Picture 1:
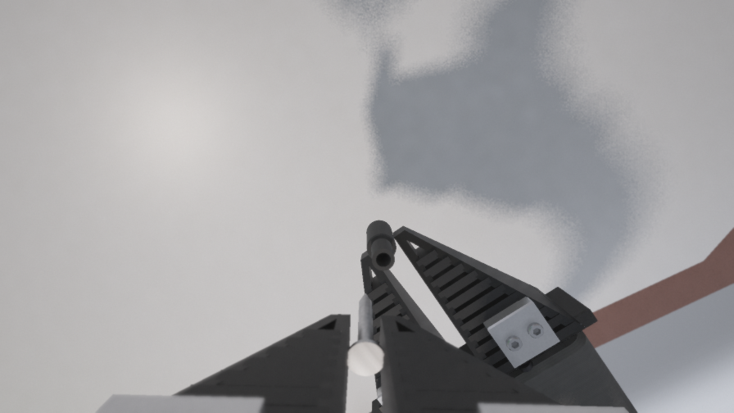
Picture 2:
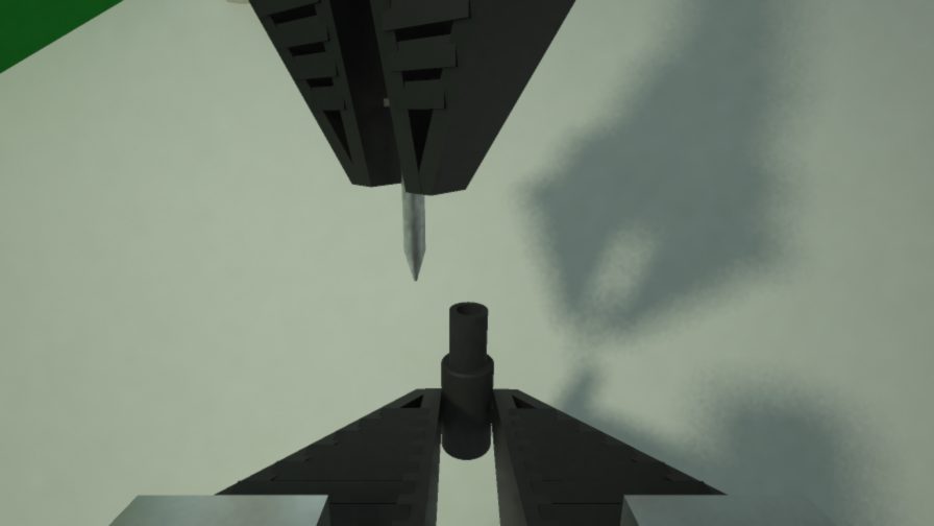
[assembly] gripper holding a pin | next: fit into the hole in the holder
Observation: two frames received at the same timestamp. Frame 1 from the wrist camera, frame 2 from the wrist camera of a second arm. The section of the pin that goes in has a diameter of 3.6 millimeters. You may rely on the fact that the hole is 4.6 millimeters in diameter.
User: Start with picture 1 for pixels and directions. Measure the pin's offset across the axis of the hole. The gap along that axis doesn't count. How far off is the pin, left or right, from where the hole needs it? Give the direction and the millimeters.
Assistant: 6.2 mm left

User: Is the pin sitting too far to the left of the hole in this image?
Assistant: Yes

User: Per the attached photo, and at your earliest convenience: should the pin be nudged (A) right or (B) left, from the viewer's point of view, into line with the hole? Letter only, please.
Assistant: A

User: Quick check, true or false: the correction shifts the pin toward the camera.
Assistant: True

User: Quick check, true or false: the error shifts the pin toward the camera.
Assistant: False
